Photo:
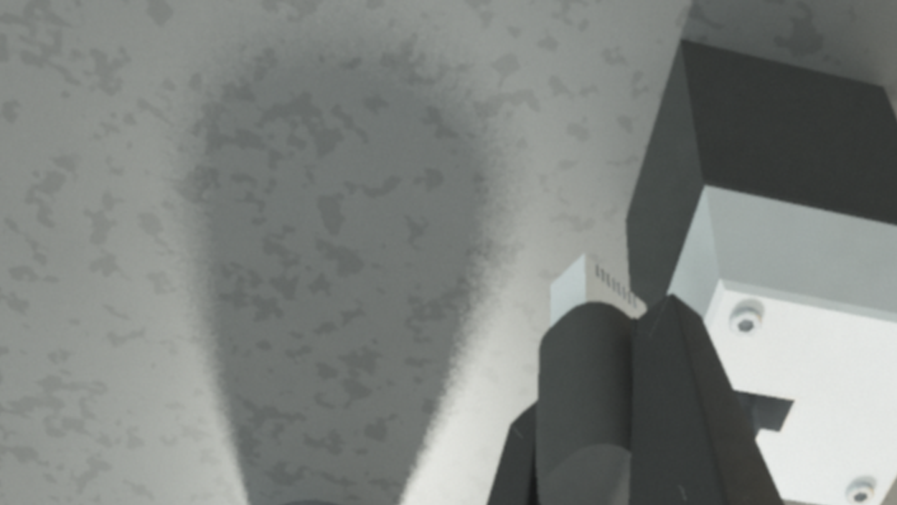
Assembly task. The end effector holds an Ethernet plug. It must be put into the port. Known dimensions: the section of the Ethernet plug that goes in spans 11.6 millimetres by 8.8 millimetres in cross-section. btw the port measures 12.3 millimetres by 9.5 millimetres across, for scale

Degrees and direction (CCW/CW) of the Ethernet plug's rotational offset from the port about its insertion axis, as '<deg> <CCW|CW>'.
30 CW

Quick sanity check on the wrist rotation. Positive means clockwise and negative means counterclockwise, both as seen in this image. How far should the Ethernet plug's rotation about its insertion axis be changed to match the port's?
-30°

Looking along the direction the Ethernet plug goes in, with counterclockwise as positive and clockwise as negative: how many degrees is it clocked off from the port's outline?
-30°

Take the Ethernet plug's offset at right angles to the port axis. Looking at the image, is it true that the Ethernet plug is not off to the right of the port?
Yes

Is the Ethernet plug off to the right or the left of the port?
It's off to the left.

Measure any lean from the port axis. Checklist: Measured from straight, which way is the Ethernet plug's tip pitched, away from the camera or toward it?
The tip is pitched 7° away from the camera.

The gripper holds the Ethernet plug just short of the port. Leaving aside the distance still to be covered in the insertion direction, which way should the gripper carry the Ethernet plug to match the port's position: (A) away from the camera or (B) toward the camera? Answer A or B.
A

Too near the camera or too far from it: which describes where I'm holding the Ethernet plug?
Too near the camera.

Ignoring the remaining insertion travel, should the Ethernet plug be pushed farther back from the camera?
Yes.
